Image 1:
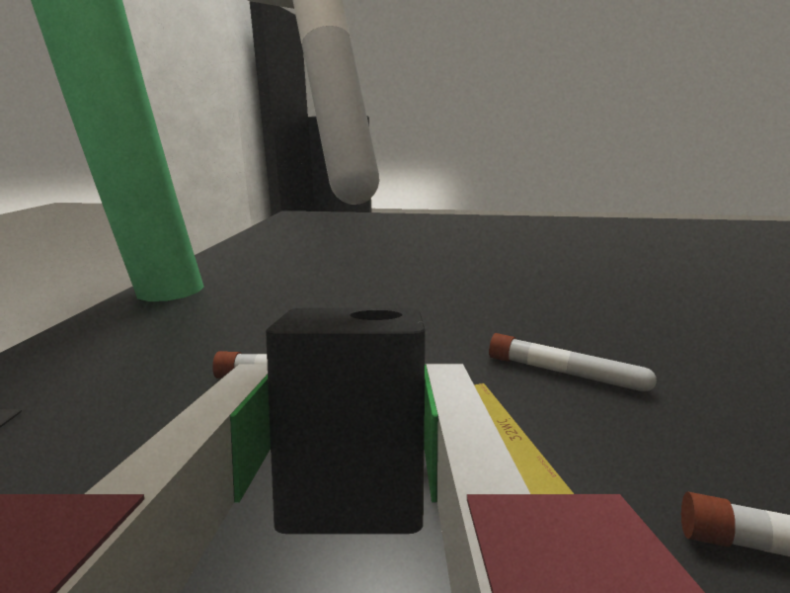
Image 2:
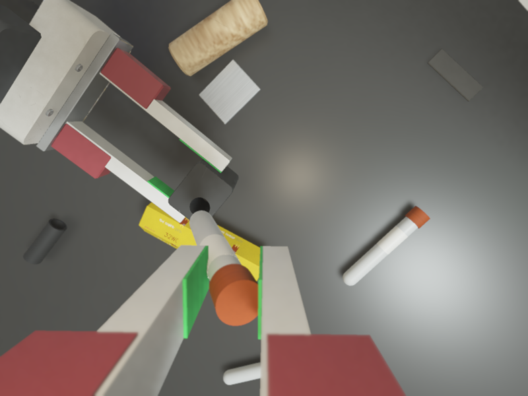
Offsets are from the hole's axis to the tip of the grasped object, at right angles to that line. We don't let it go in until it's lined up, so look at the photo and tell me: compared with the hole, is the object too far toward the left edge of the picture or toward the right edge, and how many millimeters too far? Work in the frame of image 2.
Toward the right edge, 5.9 mm
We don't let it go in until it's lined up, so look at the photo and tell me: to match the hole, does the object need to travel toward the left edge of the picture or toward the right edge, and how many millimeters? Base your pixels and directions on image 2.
Toward the left edge, 5.9 mm
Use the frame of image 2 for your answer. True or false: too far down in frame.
False
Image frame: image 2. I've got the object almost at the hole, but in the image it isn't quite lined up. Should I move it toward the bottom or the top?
bottom
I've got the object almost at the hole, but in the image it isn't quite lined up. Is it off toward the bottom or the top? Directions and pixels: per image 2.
top
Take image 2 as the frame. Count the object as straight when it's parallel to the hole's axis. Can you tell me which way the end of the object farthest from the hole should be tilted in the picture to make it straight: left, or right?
Left
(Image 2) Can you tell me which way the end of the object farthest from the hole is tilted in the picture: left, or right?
Right
